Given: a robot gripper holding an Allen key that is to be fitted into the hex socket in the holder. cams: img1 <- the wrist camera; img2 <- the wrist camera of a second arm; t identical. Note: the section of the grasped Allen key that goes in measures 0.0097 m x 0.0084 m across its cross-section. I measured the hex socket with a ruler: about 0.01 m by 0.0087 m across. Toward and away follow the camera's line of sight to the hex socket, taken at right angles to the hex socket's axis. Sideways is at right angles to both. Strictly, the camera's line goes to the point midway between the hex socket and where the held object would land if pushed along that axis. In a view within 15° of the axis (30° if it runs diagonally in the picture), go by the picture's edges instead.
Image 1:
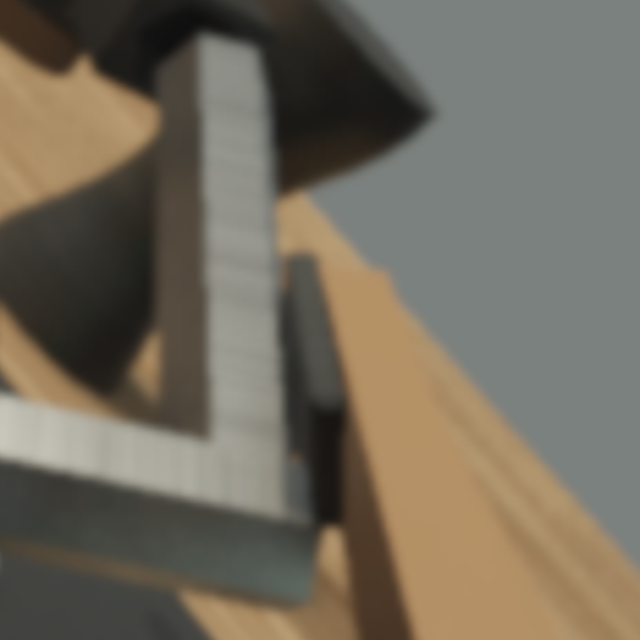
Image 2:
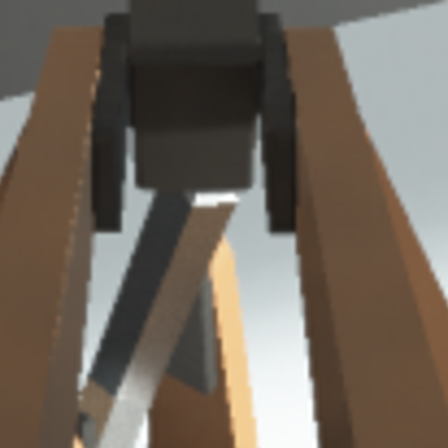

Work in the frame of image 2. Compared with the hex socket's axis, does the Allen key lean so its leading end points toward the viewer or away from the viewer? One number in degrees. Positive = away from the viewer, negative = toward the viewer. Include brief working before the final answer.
Leading end at x=207, y=164
50 mm back along its center line: x=119, y=385
If it were straight, that would be at x=206, y=351
The difference has a component of 40.5 px toward the viewer
At about 7.99 px/mm, that's 40.5 / 7.99 = 5.1 mm
Its rear end leans asin(5.1 / 50) = 6° that way, so its leading end points away from the viewer
Answer: +6
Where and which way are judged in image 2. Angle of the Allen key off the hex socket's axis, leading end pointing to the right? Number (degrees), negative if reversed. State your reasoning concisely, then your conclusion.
Leading end at x=207, y=164
50 mm back along its center line: x=119, y=385
If it were straight, that would be at x=206, y=351
The difference has a component of 85.6 px to the left
At about 7.84 px/mm, that's 85.6 / 7.84 = 10.9 mm
Its rear end leans asin(10.9 / 50) = 13° that way, so its leading end points to the right
Answer: +13
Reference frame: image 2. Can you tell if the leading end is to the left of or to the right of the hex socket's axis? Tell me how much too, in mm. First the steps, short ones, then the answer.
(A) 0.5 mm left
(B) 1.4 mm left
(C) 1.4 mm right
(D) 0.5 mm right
Leading end at x=207, y=164, hex socket at x=194, y=131
Gap along the axis ≈ 7.1 mm
Pushed straight in, it lands at x=208, y=130
Its miss has a component of 14.2 px to the right
Scale that way ≈ 9.81 px/mm
Offset = 14.2 / 9.81 = 1.4 mm
Answer: C
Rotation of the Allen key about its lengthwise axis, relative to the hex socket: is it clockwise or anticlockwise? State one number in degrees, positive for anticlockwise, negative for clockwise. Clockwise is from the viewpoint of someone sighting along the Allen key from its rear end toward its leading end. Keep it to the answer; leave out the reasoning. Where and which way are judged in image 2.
+18
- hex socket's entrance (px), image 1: x=184, y=52
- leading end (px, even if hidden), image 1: x=212, y=77
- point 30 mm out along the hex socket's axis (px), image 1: x=272, y=236
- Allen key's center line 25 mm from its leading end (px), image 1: x=220, y=274
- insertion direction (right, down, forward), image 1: [-0.17, -0.38, 0.91]
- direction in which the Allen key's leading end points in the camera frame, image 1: [0.04, -0.50, 0.86]
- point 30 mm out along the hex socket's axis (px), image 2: x=194, y=260
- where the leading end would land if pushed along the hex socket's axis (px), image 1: x=194, y=40
